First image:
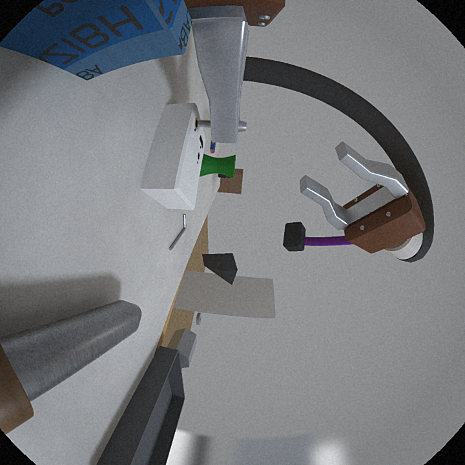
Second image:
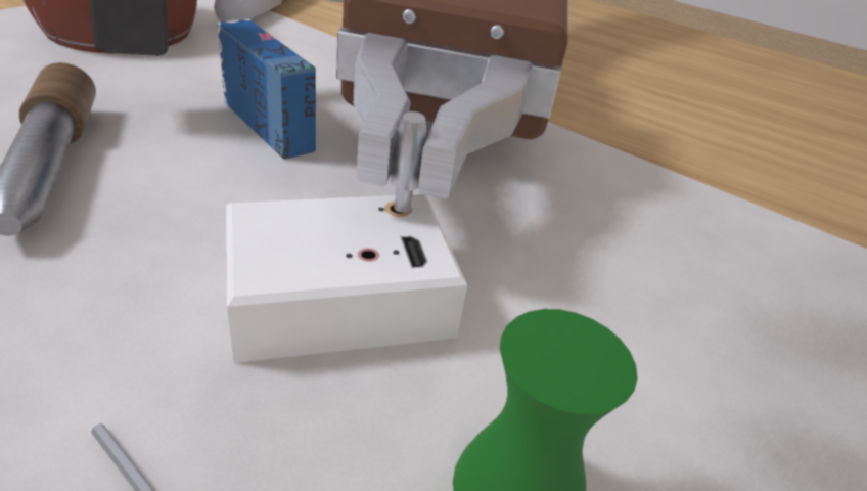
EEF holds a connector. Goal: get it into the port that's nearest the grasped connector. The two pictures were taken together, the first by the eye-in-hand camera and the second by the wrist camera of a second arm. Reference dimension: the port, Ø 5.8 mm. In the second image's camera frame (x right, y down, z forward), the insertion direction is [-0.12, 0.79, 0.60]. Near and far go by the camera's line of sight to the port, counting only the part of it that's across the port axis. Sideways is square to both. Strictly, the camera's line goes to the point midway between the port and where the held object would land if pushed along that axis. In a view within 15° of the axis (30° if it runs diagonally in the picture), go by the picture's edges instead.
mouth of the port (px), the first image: [196, 123]
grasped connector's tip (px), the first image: [197, 123]
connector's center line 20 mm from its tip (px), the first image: [225, 124]
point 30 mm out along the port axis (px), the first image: [240, 125]
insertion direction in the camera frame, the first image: [-0.99, -0.09, 0.04]
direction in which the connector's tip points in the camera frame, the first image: [-1.00, -0.09, -0.03]
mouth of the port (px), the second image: [398, 208]
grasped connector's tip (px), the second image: [401, 209]
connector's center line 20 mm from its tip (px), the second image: [408, 157]
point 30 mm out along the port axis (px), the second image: [407, 125]
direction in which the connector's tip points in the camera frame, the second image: [-0.14, 0.75, 0.65]
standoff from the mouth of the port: 0 mm
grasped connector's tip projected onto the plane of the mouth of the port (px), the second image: [401, 209]
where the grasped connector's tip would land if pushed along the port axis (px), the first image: [196, 123]
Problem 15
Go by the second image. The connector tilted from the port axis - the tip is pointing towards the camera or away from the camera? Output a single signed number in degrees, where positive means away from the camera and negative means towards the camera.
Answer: 3
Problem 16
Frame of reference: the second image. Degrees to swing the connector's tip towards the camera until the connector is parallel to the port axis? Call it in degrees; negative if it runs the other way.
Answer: 3
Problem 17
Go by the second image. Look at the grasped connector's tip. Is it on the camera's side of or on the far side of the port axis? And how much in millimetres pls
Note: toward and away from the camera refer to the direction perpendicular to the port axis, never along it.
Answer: 0 mm
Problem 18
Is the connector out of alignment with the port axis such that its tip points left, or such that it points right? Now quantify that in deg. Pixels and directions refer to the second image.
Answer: 1° left
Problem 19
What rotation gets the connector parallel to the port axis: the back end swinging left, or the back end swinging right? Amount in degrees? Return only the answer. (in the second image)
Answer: 1° left
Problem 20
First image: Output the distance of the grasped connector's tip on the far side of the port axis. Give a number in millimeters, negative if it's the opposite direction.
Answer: 1
